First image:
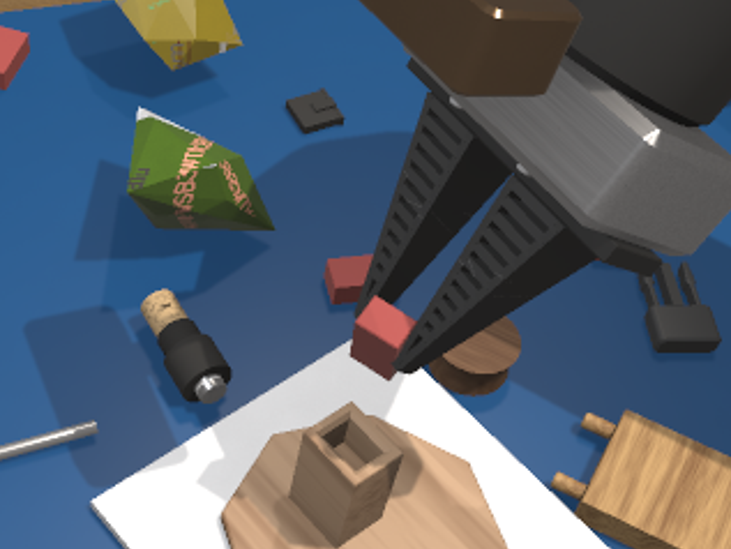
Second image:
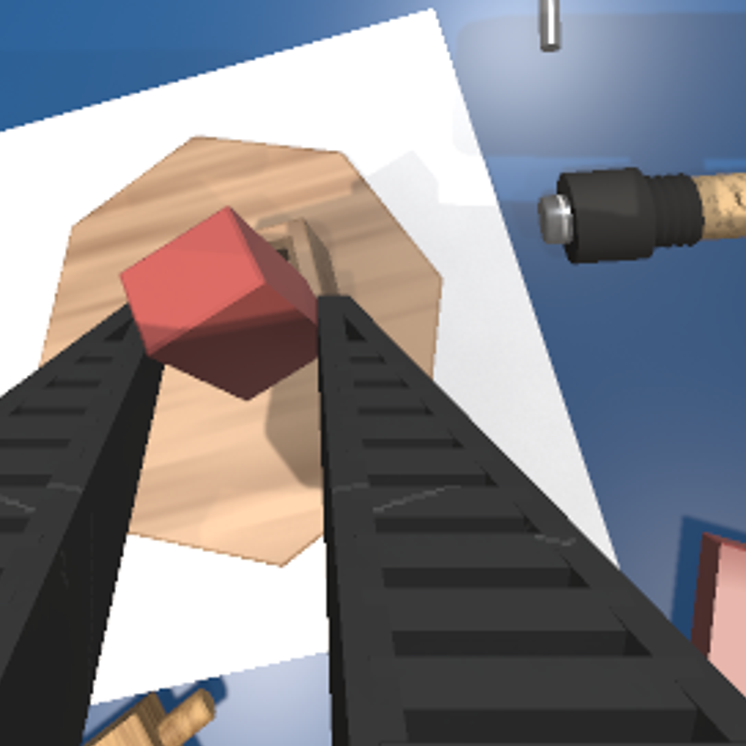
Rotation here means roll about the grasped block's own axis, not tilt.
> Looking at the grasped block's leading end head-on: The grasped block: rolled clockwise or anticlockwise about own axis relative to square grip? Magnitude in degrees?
26° clockwise

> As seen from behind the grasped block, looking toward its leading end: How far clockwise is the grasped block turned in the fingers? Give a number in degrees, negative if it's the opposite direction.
-26

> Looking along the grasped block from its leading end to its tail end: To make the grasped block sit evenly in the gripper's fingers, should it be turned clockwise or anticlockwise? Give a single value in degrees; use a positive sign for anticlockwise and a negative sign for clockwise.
26

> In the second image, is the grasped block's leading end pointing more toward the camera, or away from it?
away
